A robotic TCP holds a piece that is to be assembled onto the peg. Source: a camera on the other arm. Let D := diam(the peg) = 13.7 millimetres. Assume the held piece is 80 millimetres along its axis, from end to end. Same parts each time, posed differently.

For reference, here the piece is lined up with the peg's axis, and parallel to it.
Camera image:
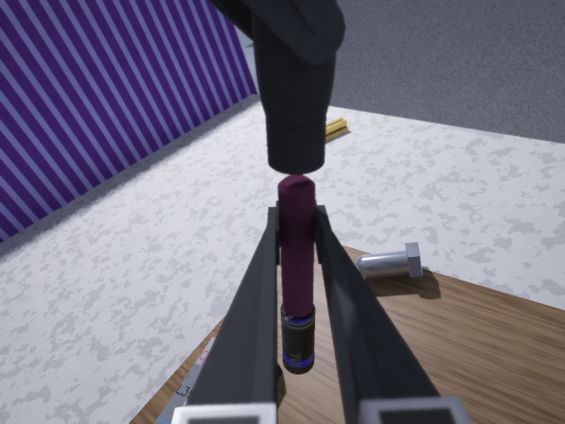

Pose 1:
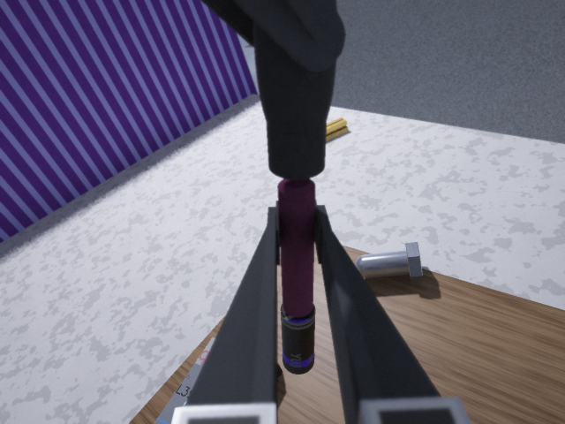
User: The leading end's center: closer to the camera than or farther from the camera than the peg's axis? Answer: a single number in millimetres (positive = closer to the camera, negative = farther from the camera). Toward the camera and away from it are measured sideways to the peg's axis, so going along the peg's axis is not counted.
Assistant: -0.1

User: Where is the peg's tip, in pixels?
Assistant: [296, 181]

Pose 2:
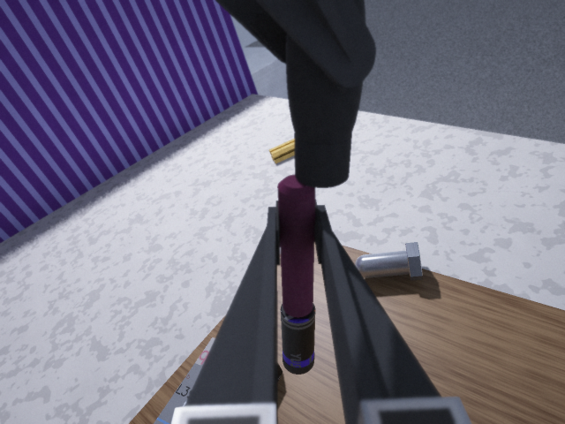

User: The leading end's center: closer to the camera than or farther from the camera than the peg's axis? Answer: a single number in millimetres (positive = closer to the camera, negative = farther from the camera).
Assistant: -3.9

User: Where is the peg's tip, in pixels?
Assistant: [296, 181]

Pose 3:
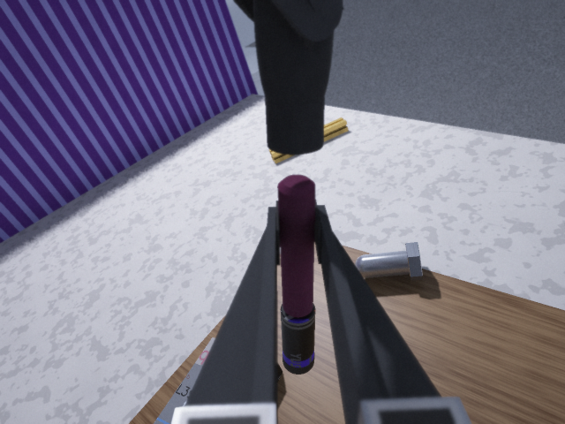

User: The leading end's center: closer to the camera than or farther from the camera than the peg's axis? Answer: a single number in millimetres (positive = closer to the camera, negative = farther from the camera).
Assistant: -4.1

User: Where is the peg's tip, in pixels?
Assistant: [296, 181]
